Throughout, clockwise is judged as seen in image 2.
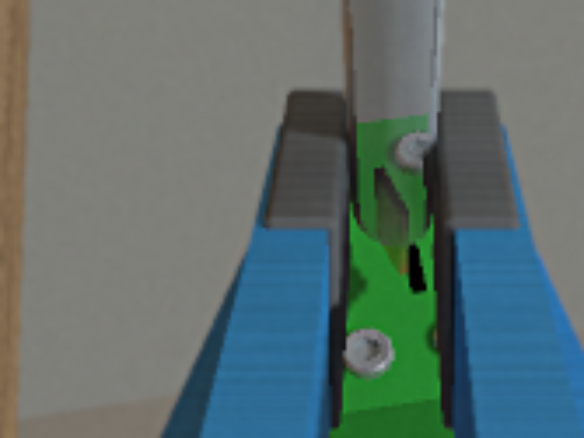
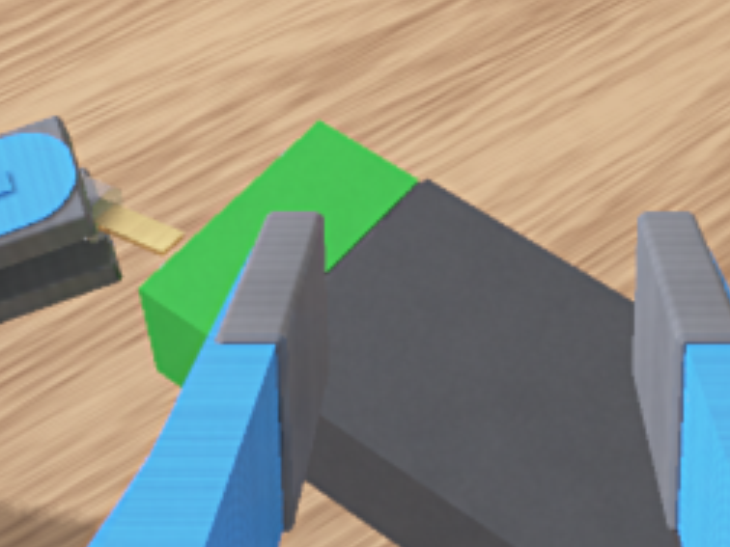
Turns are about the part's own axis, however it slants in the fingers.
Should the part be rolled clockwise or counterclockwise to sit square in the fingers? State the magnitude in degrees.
counterclockwise, 27°
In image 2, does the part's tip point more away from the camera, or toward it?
toward
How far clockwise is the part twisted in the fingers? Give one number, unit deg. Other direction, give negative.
27
